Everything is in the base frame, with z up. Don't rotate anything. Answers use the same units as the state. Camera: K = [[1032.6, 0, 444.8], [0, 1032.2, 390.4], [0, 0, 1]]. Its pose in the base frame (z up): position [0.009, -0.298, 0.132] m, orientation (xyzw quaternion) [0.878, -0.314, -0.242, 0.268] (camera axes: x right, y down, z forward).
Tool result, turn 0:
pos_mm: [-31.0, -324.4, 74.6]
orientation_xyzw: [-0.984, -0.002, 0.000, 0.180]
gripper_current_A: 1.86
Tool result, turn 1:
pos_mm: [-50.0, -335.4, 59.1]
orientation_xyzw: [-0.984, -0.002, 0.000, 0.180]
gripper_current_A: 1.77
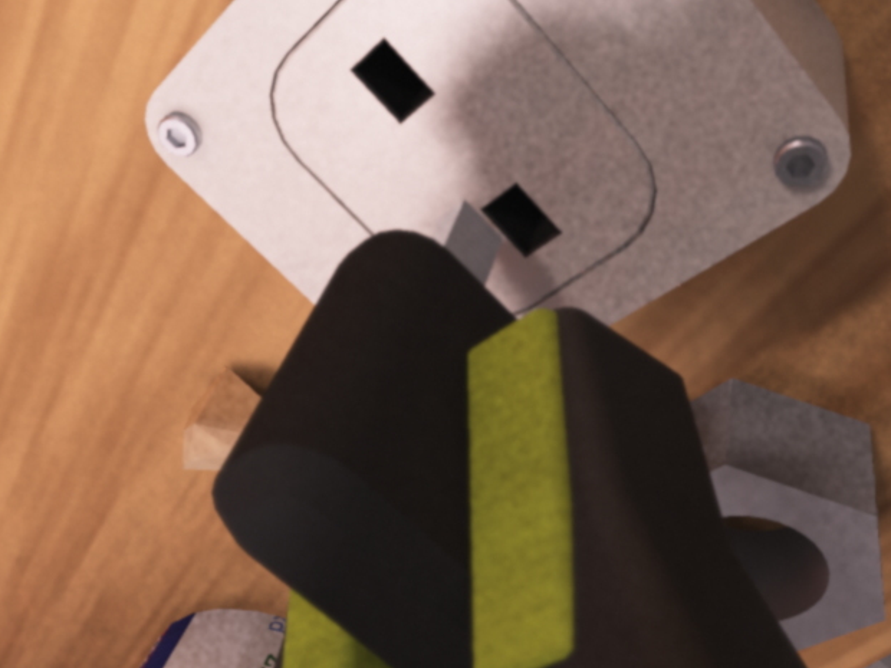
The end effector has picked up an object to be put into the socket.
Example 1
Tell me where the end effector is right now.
[-50.0, -335.4, 59.1]
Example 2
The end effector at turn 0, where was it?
[-31.0, -324.4, 74.6]
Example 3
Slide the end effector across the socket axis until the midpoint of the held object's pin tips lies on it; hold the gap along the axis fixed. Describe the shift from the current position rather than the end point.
[0.8, 16.9, 0.0]
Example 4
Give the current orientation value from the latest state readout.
[-0.984, -0.002, 0.000, 0.180]
